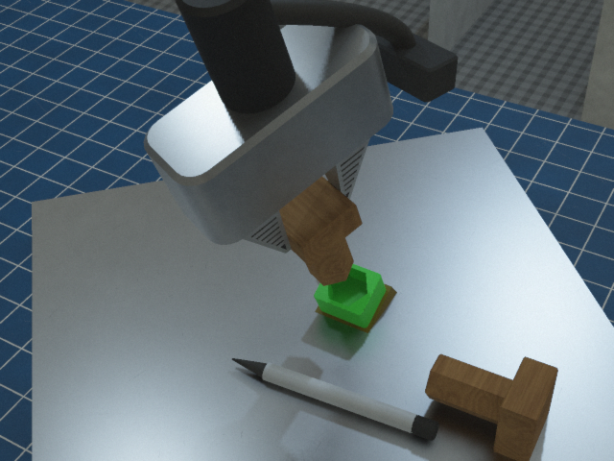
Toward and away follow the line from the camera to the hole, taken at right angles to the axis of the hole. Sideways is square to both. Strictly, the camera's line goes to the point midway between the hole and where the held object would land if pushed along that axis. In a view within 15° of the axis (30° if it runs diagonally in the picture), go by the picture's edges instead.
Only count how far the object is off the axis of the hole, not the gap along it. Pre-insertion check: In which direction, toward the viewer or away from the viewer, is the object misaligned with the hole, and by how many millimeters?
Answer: Away from the viewer, 6.2 mm

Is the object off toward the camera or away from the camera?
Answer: away from the camera

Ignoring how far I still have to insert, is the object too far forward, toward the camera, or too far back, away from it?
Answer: It's too far back.

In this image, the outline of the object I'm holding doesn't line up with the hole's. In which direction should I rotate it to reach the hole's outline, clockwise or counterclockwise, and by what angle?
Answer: Counterclockwise, 22.2°.

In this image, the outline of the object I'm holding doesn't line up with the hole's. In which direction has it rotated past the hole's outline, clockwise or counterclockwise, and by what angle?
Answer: Clockwise, 22.2°.

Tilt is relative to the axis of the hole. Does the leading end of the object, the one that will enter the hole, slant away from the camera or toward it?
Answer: toward

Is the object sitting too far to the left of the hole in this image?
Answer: Yes
